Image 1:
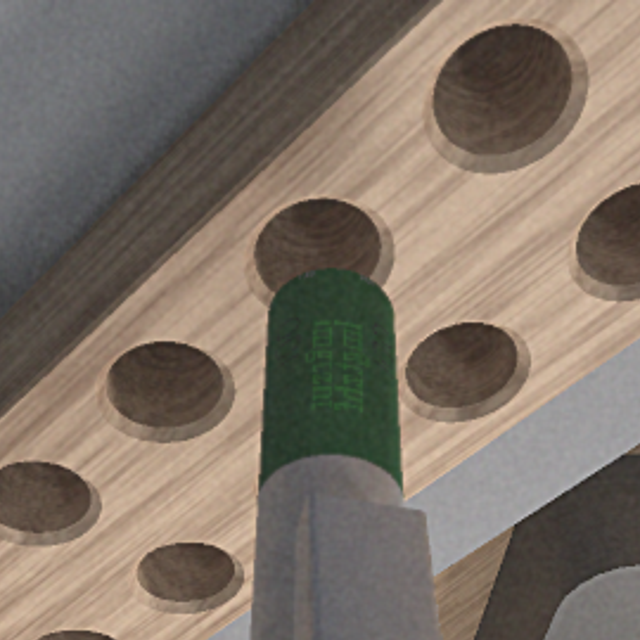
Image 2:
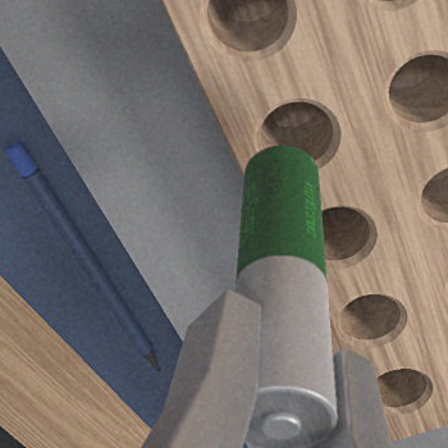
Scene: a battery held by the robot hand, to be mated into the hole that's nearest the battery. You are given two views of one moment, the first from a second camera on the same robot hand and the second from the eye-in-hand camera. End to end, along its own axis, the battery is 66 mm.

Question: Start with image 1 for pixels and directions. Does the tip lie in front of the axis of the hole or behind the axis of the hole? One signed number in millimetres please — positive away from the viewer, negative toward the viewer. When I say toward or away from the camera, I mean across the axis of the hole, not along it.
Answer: -6
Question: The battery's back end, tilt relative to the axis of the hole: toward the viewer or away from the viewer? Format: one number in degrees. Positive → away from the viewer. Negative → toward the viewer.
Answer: -2
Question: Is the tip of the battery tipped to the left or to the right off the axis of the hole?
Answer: right
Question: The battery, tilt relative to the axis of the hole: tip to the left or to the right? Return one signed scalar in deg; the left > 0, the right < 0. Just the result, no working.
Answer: -7
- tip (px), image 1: (331, 318)
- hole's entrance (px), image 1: (319, 260)
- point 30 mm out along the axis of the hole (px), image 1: (344, 390)
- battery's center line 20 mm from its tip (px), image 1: (330, 414)
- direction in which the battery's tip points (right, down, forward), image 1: [0.00, -0.77, 0.64]
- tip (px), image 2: (281, 174)
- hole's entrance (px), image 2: (297, 138)
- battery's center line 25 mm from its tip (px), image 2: (281, 247)
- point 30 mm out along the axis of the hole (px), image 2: (309, 199)
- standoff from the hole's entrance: 21 mm
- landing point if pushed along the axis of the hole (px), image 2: (276, 133)
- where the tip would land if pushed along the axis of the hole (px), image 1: (313, 229)
